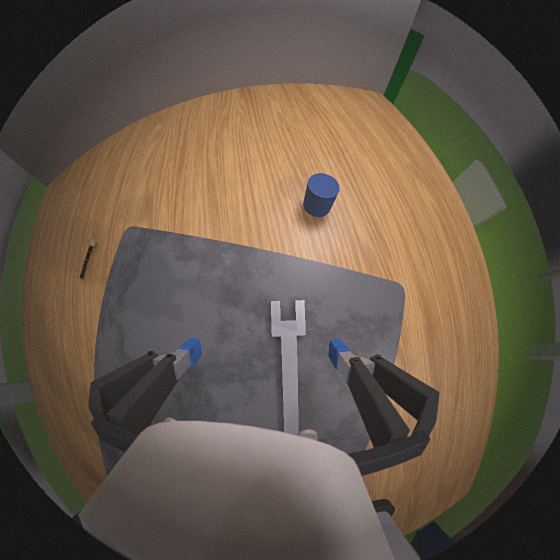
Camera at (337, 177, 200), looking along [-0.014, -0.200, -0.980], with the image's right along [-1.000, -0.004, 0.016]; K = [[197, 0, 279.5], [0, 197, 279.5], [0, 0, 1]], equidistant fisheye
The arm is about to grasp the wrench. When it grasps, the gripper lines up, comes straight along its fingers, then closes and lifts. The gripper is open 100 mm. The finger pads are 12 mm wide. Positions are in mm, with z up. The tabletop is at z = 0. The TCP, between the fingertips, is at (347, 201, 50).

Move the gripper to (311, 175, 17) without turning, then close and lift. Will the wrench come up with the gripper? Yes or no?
No

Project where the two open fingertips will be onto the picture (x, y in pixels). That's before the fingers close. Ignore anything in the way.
(251, 317) and (355, 315)

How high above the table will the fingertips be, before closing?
17 mm

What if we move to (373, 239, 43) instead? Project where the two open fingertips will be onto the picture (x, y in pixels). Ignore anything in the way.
(179, 384) and (293, 392)
